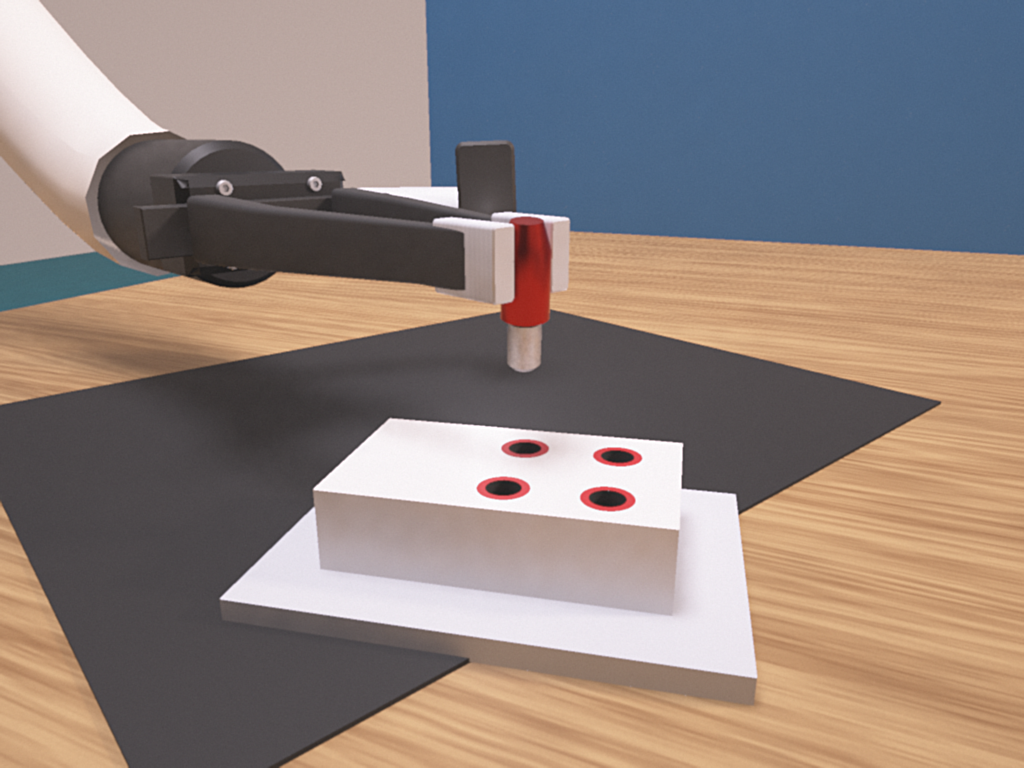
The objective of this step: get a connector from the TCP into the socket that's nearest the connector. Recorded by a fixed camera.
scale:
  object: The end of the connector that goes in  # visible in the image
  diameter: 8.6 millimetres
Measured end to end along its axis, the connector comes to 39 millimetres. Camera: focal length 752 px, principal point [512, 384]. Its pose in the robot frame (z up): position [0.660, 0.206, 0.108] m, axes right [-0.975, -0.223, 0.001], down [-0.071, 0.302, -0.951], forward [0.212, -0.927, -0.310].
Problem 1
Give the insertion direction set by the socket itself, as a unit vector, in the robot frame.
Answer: [0.00, 0.00, -1.00]
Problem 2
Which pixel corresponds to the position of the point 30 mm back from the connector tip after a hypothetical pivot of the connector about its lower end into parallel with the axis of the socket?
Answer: [524, 251]
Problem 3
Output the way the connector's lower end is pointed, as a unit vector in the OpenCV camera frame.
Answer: [-0.01, 0.89, 0.45]
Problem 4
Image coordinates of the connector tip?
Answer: [523, 366]
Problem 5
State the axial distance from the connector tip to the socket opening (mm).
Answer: 23.5 mm
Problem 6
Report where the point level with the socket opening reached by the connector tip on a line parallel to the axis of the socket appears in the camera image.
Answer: [523, 449]
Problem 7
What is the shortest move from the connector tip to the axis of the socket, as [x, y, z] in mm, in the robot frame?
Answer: [-0.2, -1.2, 0.0]
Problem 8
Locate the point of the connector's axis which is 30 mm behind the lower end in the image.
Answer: [526, 255]
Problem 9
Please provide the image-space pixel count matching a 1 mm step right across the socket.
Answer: 3.7
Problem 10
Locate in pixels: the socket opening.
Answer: [525, 448]
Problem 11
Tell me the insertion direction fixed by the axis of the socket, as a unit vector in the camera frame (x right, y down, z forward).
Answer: [0.00, 0.95, 0.31]
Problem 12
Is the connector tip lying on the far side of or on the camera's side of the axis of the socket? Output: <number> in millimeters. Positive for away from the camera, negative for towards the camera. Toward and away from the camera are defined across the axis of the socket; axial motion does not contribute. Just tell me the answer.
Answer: -1.2
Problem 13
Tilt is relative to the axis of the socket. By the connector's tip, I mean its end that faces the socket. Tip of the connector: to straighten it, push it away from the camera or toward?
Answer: Toward
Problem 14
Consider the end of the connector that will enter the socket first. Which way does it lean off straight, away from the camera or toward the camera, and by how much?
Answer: Away from the camera, 8.8°
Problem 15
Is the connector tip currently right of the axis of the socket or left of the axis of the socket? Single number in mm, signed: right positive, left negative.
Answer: -0.5
